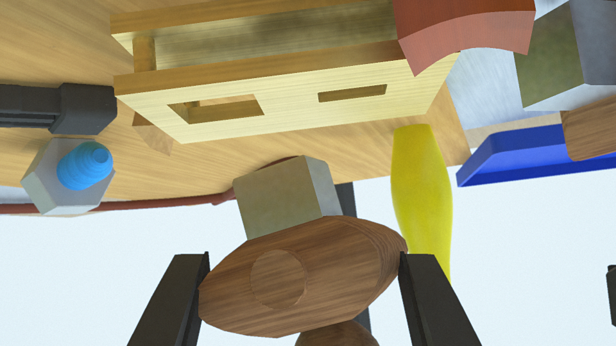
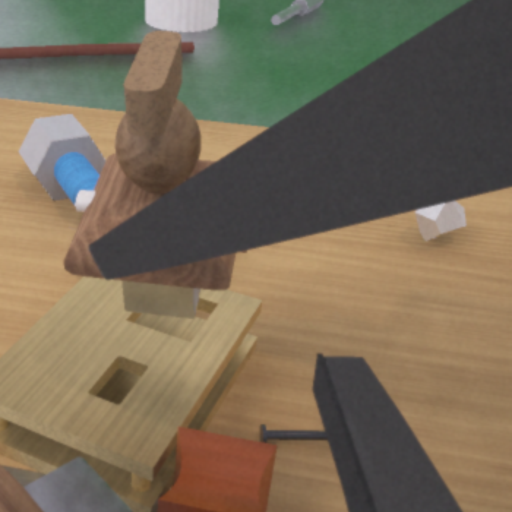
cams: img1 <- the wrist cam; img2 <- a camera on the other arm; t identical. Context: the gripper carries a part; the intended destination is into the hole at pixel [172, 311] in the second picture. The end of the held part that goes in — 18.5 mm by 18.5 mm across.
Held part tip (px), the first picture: (281, 169)
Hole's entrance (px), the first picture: (218, 110)
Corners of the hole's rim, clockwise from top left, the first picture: (166, 104), (253, 93), (264, 115), (189, 124)
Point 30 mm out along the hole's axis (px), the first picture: (229, 228)
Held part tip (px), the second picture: (165, 292)
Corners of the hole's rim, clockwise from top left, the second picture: (156, 284), (218, 303), (190, 342), (125, 320)
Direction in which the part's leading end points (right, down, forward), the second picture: [0.06, 0.76, 0.65]
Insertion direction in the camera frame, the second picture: [-0.02, 0.85, 0.53]
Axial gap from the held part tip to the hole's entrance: 18 mm
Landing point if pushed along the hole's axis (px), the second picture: (163, 342)
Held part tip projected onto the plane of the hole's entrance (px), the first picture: (273, 99)
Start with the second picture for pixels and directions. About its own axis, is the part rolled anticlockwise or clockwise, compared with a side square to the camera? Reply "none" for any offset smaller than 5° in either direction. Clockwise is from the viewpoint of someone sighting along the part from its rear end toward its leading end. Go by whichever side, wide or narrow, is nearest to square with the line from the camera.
Clockwise
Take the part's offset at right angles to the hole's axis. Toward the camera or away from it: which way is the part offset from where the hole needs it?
Toward
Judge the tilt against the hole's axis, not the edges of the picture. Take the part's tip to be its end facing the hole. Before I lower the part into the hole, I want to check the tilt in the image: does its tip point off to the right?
Yes
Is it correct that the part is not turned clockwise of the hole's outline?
Yes
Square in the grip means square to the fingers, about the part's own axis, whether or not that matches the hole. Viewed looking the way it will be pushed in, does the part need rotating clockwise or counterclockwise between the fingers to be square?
clockwise
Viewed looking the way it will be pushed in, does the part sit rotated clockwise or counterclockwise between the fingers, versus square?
counterclockwise
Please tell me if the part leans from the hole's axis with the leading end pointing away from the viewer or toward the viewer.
Away
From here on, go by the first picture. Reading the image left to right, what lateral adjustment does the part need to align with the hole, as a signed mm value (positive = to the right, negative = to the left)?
-14 mm
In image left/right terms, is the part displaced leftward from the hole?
No
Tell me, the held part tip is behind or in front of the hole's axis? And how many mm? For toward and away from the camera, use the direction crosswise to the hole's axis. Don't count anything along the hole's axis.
In front, 6 mm
